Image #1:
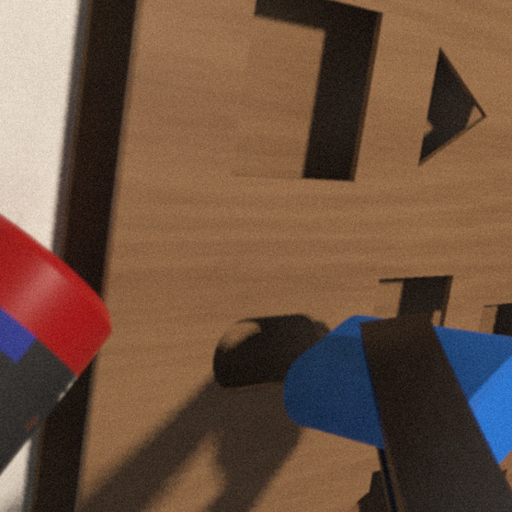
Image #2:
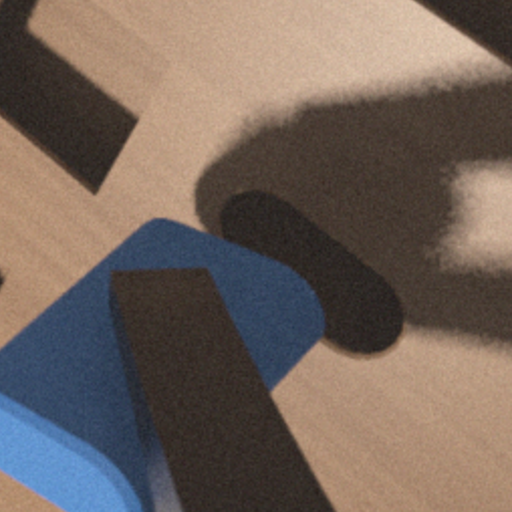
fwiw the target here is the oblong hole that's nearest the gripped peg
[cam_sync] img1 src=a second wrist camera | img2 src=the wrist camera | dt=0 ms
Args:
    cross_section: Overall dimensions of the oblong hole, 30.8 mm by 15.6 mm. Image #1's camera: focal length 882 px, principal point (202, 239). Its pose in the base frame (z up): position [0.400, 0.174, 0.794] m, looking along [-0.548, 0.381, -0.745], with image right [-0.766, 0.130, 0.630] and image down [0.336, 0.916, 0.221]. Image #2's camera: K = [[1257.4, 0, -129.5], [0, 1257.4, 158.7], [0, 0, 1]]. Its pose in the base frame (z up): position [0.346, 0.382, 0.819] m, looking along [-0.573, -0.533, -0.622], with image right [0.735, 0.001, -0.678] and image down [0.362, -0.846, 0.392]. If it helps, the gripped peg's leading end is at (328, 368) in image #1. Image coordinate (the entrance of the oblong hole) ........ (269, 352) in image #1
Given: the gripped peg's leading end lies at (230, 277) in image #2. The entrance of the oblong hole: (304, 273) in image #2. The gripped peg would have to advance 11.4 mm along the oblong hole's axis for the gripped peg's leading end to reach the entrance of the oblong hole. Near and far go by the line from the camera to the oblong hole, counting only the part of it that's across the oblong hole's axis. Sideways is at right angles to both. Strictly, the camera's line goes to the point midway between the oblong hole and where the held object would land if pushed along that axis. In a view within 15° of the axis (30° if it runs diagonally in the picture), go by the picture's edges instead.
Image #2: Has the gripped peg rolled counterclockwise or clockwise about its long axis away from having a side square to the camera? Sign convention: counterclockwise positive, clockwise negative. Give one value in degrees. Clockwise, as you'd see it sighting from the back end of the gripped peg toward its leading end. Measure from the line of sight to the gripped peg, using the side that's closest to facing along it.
+33
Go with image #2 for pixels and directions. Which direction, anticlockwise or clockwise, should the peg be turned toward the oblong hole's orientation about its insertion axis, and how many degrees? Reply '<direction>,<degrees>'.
clockwise,25
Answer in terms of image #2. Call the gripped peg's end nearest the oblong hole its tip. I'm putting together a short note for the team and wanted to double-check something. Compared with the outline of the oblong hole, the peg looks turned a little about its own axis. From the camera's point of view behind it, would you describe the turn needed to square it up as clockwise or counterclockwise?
Clockwise
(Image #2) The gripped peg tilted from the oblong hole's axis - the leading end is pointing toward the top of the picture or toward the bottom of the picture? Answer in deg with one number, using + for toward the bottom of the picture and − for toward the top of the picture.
-1
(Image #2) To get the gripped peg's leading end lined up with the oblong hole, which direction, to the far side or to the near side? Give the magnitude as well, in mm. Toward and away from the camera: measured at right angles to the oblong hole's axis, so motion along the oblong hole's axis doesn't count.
0 mm
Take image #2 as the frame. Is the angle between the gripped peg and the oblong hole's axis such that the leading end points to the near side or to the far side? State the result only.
Near side
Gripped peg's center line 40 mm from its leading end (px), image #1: (501, 404)
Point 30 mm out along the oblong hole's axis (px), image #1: (378, 402)
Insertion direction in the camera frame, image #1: [-0.63, -0.22, 0.74]
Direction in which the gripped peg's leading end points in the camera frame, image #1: [-0.64, -0.05, 0.76]
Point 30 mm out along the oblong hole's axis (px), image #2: (198, 376)
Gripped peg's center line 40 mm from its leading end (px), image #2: (50, 450)
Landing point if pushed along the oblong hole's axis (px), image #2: (269, 242)
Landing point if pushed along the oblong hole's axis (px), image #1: (290, 351)
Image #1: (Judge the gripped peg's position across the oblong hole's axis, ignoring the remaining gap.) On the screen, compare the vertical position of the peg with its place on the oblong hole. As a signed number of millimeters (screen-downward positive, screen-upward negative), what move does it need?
+2 mm
